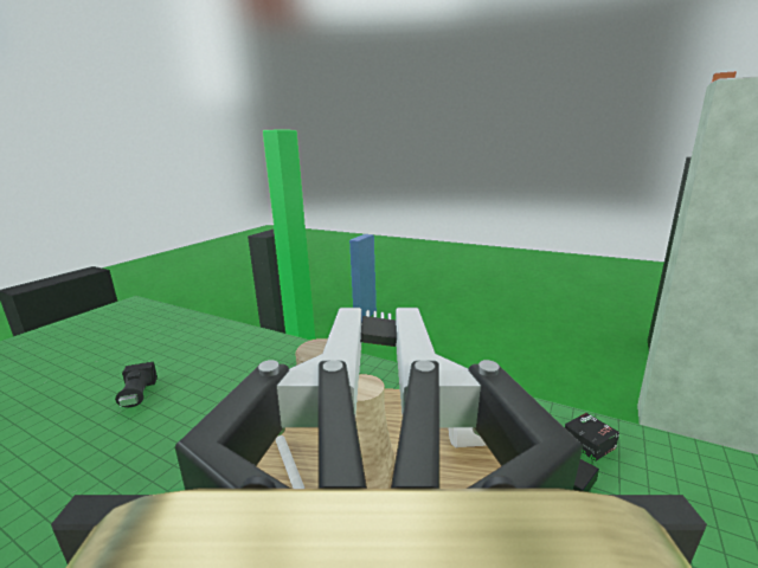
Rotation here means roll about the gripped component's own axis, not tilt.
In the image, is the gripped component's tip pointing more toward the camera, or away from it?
away
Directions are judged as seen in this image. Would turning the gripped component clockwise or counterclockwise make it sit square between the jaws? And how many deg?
counterclockwise, 9°
